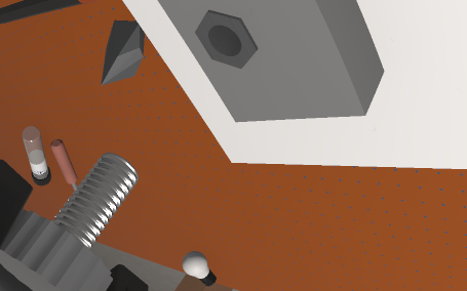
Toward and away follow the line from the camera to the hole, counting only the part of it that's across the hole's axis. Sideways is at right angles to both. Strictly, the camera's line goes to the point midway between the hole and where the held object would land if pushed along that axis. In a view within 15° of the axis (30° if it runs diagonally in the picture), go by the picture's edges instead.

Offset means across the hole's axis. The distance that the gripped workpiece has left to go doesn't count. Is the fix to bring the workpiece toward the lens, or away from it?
Away from the lens, 3.3 mm.
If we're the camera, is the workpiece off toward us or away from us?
toward us
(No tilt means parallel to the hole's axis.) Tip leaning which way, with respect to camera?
Away from the camera.
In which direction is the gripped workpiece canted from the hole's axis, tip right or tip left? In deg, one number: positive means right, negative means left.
-3.3
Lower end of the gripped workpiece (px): (120, 167)
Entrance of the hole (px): (224, 41)
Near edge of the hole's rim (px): (233, 31)
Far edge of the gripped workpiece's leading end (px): (114, 174)
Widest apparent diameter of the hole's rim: 38 px
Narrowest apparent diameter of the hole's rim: 25 px
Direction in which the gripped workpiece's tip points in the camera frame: [0.48, -0.71, 0.51]
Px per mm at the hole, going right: 3.5
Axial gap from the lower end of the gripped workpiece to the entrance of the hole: 51.1 mm
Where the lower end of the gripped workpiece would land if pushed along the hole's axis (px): (232, 37)
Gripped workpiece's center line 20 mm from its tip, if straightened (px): (62, 236)
